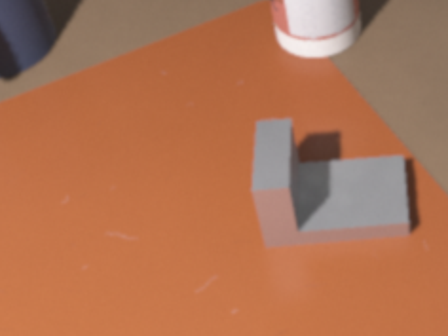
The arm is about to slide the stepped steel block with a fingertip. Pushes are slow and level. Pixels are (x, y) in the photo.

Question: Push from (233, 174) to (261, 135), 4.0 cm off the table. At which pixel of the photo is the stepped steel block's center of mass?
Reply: (311, 189)

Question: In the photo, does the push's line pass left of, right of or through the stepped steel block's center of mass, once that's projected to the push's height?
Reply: Left of it

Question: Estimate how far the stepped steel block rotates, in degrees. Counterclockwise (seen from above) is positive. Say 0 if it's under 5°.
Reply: -14
